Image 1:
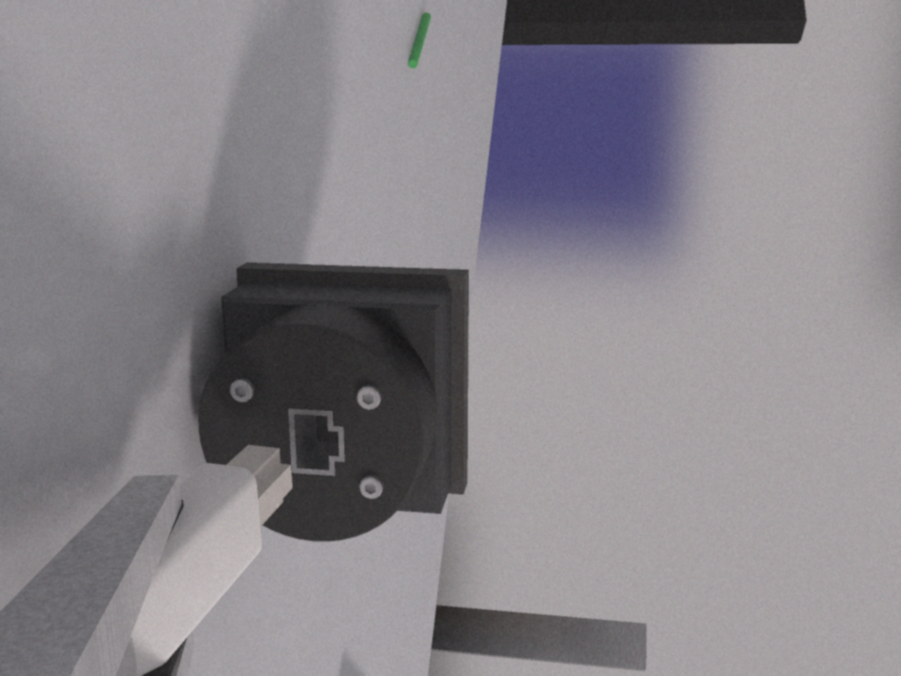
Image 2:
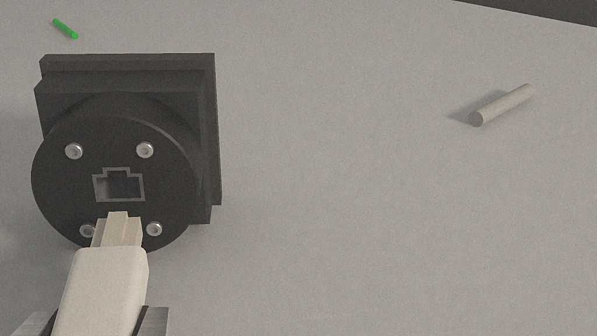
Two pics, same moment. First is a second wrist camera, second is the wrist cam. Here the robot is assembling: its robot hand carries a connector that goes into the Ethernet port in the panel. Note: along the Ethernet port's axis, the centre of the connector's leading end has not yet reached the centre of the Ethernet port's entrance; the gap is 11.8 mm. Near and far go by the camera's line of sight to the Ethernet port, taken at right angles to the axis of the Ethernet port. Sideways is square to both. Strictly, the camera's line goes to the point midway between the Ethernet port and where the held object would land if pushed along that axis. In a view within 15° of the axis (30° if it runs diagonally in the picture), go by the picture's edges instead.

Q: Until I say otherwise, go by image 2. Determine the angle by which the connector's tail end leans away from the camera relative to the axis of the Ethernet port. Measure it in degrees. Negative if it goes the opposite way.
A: 4

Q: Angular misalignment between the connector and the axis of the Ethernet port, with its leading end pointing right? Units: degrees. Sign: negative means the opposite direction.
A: -4

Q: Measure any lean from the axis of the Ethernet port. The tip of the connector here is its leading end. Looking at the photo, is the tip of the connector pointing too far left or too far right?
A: It's pointing too far left.

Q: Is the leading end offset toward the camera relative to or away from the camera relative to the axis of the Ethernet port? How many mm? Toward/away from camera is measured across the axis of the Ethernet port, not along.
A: Away, 4.5 mm

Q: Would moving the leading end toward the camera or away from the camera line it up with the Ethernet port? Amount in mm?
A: Toward, 4.5 mm
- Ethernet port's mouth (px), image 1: (311, 442)
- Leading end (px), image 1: (266, 472)
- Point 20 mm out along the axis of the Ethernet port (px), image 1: (280, 482)
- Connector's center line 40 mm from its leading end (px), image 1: (155, 584)
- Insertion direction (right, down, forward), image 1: [0.16, -0.27, 0.95]
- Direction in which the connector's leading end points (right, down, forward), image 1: [0.25, -0.30, 0.92]
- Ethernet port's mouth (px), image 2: (118, 187)
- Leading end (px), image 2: (120, 226)
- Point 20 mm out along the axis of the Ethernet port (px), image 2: (104, 225)
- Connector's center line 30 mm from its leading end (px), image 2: (103, 304)
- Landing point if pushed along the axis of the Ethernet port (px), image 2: (128, 204)
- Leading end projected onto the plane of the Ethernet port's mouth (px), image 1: (285, 449)
